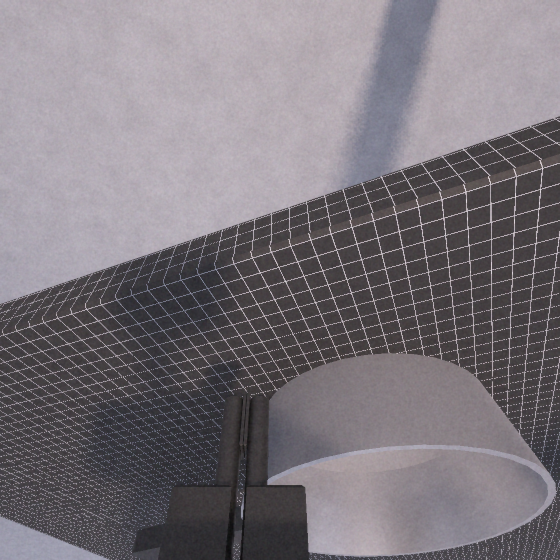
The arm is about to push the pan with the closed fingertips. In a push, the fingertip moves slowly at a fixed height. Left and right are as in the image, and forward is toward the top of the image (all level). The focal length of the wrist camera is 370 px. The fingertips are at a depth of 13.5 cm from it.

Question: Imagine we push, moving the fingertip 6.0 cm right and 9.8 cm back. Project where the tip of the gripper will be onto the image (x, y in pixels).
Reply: (370, 499)

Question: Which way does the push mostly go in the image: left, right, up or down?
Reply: right

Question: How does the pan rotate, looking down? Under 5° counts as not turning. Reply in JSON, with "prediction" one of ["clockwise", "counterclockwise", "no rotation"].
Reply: {"prediction": "no rotation"}

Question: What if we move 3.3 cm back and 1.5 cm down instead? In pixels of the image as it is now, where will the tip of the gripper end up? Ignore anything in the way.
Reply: (253, 410)

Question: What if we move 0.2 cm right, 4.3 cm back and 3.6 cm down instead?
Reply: (260, 384)

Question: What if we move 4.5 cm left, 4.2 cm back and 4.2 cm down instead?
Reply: (172, 371)

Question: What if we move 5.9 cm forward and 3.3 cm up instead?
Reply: (219, 385)

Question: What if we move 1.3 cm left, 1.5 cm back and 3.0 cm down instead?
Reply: (225, 359)

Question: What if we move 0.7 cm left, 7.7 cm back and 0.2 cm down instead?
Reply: (242, 481)

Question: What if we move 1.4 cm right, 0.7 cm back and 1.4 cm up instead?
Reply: (285, 448)

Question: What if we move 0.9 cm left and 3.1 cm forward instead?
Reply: (212, 345)
